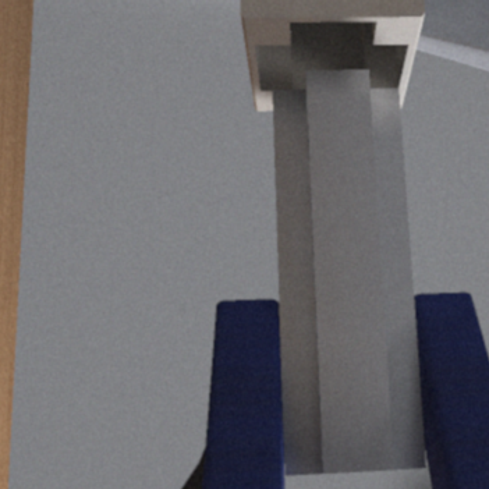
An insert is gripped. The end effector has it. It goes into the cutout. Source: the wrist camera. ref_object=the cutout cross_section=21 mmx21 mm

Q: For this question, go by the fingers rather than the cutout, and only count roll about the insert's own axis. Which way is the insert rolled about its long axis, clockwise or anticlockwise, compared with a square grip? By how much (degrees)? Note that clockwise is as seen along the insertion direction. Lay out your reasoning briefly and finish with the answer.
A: Across its tip, its midline runs from x=273, y=105 to x=395, y=104
Square in the fingers, that would run from x=273, y=105 to x=395, y=104
So it's rolled about 0°
So: 0°

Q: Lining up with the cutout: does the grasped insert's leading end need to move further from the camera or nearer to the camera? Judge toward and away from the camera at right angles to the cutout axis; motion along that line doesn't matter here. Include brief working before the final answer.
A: Tip at x=334, y=104, cutout at x=331, y=68
Gap along the axis ≈ 2.3 mm
Pushed straight in, it lands at x=334, y=90
Its miss has a component of 22.0 px further from the camera
Scale that way ≈ 3.79 px/mm
Offset = 22.0 / 3.79 = 5.8 mm
So: nearer

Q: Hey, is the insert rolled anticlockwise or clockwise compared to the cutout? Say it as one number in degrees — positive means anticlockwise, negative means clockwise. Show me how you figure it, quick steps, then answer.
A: Across its tip, its midline runs from x=273, y=105 to x=395, y=104
Matched to the cutout, that would run from x=273, y=105 to x=395, y=103
So it's rolled about 0°
So: 0

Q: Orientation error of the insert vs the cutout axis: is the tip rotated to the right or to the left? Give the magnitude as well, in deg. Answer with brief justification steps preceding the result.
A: Tip at x=334, y=104
50 mm back along its center line: x=352, y=437
If it were straight, that would be at x=352, y=437
The difference has a component of 0.2 px to the left
At about 7.27 px/mm, that's 0.2 / 7.27 = 0.0 mm
Its rear end leans asin(0.0 / 50) = 0° that way
So: 0°

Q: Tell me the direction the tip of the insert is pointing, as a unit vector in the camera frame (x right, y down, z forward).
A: [-0.05, -0.98, 0.19]

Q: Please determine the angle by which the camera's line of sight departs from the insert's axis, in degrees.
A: 61°
